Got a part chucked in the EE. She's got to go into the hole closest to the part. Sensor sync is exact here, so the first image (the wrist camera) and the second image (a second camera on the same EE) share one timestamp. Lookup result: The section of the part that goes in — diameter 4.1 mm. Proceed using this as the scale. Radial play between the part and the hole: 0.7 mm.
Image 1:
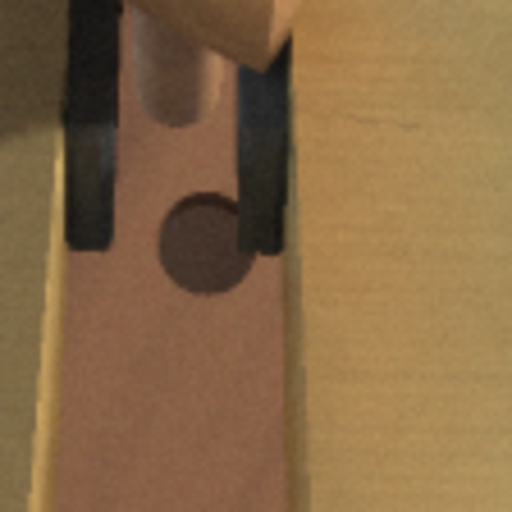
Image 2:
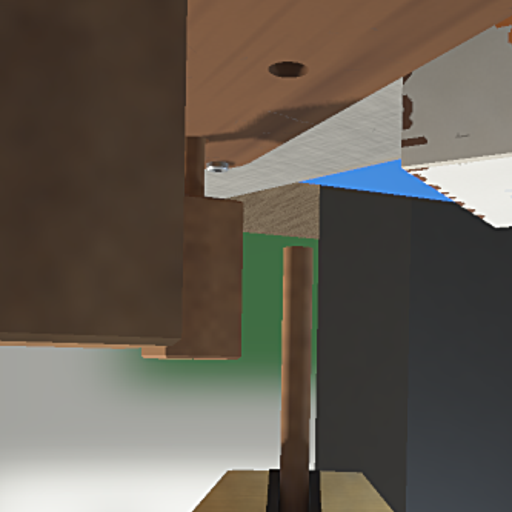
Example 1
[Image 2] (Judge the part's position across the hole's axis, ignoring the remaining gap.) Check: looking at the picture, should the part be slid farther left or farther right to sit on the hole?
Farther left
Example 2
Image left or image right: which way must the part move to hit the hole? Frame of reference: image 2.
Image left
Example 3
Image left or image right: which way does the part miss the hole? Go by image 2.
Image right
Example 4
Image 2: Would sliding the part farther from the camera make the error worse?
Yes
